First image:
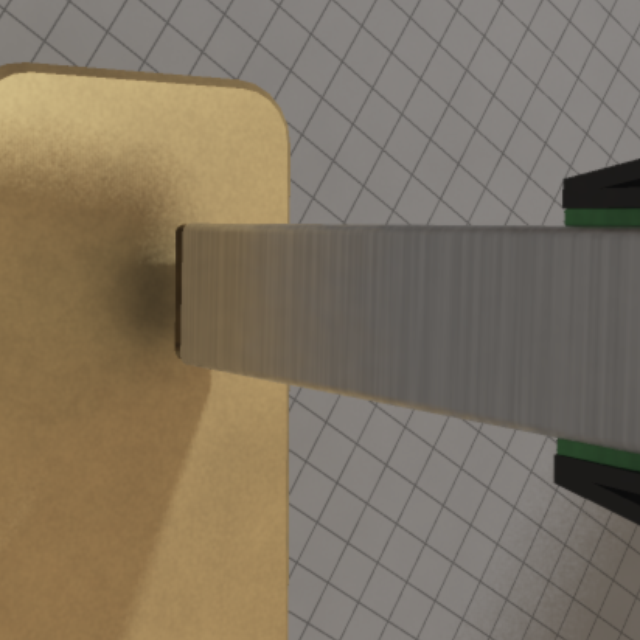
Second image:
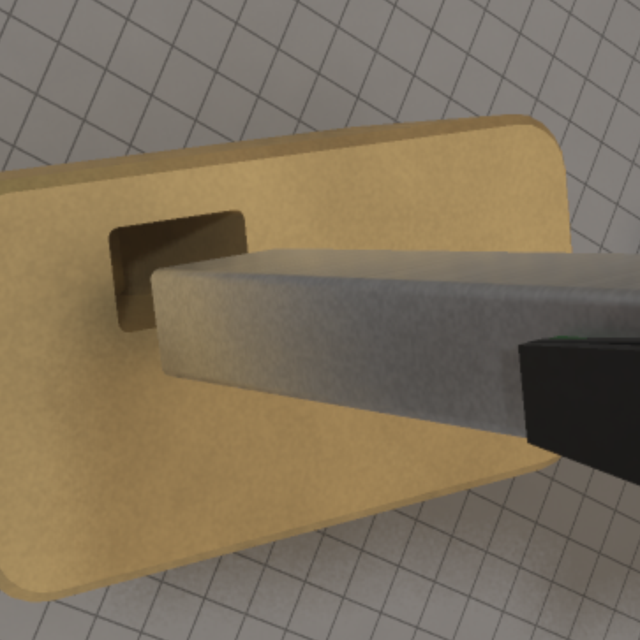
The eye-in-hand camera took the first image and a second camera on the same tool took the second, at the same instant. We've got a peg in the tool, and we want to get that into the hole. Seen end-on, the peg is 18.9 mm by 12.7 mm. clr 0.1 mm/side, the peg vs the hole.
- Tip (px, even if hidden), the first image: (217, 293)
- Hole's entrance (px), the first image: (214, 291)
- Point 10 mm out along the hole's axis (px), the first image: (252, 293)
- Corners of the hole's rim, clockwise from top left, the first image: (175, 224), (253, 225), (253, 357), (175, 360)
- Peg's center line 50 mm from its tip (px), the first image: (473, 318)
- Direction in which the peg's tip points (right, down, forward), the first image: [-0.48, -0.05, 0.88]
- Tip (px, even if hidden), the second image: (220, 310)
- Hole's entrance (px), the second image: (182, 270)
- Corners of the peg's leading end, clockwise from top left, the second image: (155, 278), (273, 257), (282, 341), (165, 365)
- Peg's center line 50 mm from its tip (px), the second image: (509, 336)
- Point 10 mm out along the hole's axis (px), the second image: (222, 273)
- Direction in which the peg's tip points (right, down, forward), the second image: [-0.48, -0.05, 0.88]
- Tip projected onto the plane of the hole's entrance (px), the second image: (186, 306)
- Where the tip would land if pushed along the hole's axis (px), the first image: (187, 292)

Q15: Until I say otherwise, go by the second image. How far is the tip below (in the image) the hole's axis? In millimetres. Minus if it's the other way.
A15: +4

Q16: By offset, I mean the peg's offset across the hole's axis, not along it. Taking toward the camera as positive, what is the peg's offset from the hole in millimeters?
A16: -1 mm

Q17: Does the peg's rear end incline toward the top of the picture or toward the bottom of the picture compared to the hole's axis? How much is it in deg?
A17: Up, 1 degree

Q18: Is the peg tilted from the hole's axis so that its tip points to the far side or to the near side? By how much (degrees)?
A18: Near side, 2 degrees

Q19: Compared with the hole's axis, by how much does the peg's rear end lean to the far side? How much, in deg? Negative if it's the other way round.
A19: +2

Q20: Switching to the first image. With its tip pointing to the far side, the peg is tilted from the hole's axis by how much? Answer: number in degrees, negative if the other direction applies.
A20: -1

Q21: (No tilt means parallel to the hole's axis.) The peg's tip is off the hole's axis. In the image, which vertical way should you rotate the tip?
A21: Down
